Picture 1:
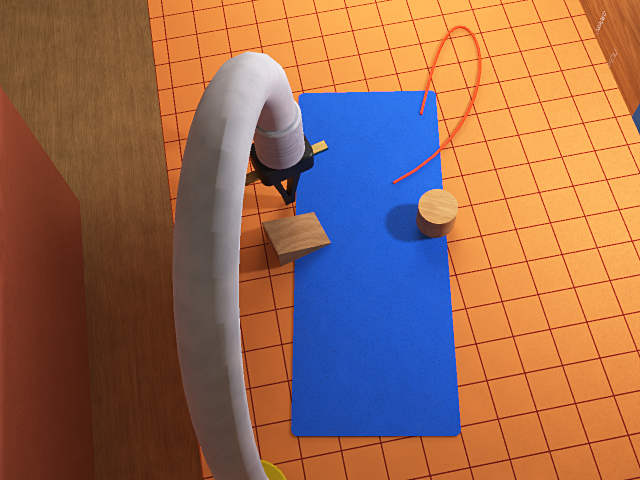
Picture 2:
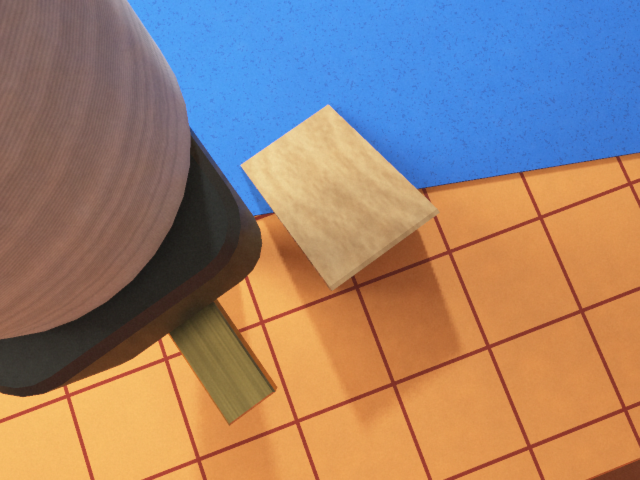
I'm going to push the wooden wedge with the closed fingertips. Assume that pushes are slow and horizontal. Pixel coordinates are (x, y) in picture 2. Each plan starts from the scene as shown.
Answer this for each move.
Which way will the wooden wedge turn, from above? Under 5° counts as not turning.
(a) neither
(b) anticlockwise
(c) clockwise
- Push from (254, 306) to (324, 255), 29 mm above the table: b
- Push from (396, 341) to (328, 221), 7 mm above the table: c
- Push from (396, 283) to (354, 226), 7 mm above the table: a
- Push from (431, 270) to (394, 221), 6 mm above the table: b
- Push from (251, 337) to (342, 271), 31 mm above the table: b
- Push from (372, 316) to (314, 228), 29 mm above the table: c
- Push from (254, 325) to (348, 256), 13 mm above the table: b
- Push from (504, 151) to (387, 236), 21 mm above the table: c
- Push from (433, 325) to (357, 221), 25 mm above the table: a
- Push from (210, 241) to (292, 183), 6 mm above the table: c
